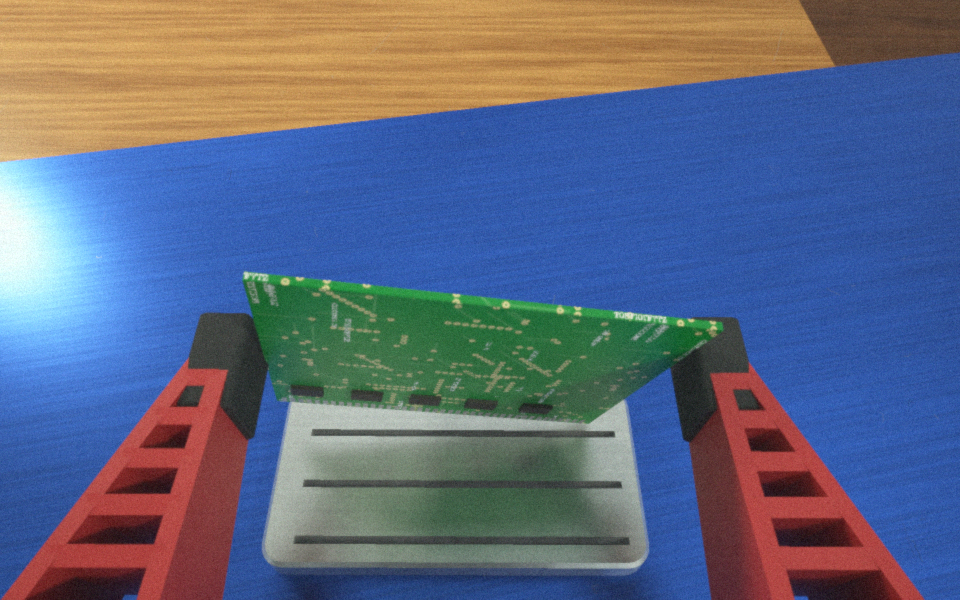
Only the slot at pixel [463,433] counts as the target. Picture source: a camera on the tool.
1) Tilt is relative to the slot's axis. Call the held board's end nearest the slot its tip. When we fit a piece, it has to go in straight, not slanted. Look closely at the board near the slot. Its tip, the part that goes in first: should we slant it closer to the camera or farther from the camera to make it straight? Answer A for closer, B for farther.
A

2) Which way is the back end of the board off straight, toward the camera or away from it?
Toward the camera, by 12°.

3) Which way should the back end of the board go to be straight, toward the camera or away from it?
Away from the camera, by 12°.

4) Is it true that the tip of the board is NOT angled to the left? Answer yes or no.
no

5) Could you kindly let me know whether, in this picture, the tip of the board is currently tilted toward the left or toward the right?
The tip is tilted toward the left.

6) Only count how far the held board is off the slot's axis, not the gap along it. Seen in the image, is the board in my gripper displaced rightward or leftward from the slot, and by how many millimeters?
Leftward, 6.3 mm

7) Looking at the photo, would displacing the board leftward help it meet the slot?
No

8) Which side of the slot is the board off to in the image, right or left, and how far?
Left, 6.3 mm

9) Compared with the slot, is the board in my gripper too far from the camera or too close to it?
It's too far from the camera.
